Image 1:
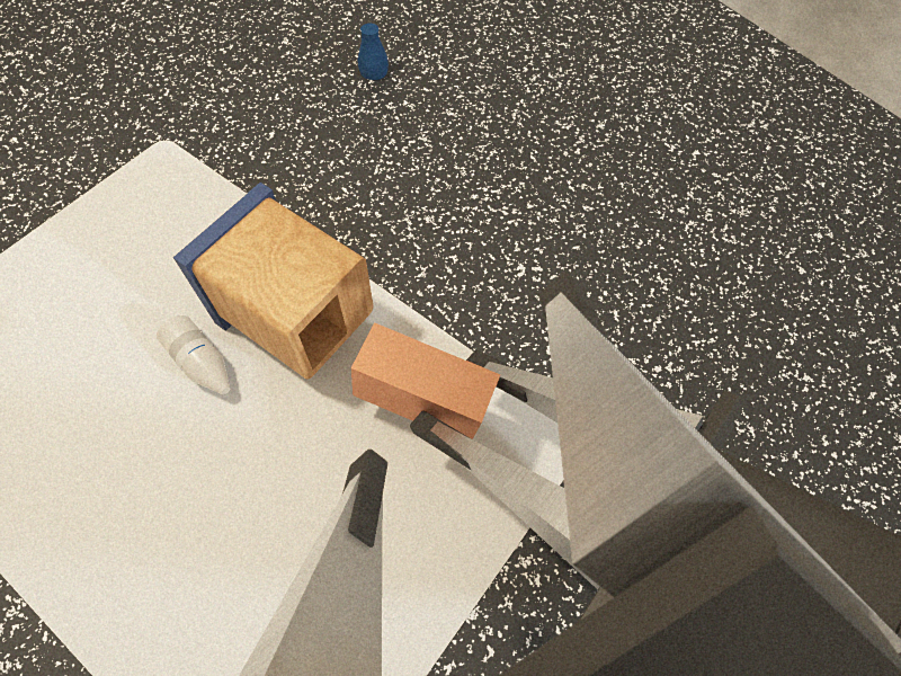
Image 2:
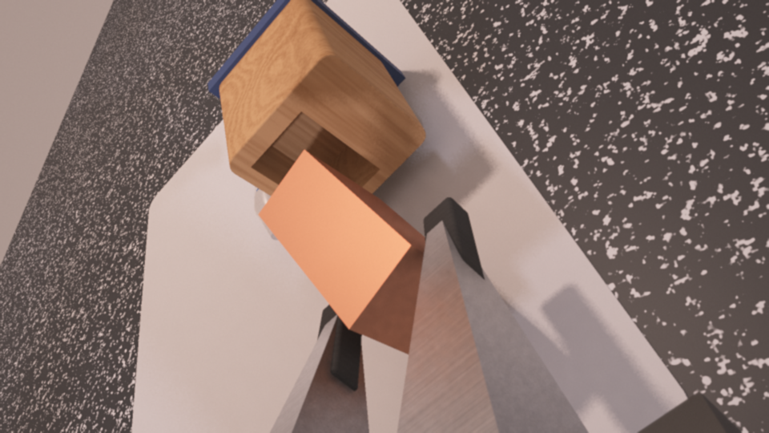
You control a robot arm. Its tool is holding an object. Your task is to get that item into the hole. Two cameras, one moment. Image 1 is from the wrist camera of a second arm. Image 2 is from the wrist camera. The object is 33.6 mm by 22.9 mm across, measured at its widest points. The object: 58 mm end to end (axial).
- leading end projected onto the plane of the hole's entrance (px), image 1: [322, 332]
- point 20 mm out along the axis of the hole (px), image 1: [358, 357]
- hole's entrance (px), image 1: [324, 333]
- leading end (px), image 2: [322, 206]

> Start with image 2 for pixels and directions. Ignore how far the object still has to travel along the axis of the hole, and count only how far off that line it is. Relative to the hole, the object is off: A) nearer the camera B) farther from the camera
A
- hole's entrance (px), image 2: [317, 168]
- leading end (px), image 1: [363, 360]

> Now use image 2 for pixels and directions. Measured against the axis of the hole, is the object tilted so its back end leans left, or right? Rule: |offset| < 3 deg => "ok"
right
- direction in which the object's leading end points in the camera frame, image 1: [-0.92, -0.38, 0.05]

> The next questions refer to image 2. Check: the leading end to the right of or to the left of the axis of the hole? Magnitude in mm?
2.2 mm left

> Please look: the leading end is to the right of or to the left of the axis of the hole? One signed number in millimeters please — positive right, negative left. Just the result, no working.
-2.2
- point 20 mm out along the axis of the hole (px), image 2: [328, 202]
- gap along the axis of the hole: 23.8 mm
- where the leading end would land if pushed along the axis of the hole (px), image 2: [309, 165]
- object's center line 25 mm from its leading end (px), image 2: [361, 245]

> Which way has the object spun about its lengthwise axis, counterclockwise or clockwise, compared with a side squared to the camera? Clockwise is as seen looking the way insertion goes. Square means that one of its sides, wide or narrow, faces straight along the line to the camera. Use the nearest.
counterclockwise
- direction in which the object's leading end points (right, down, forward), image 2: [-0.49, -0.44, 0.75]

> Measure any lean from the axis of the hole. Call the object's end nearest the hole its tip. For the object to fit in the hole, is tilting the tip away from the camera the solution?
No

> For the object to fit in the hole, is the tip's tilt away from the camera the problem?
Yes
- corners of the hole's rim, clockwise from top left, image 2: [301, 111], [380, 169], [331, 218], [250, 167]

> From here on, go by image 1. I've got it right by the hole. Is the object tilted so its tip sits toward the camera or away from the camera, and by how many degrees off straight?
Tip toward the camera, 10.6°
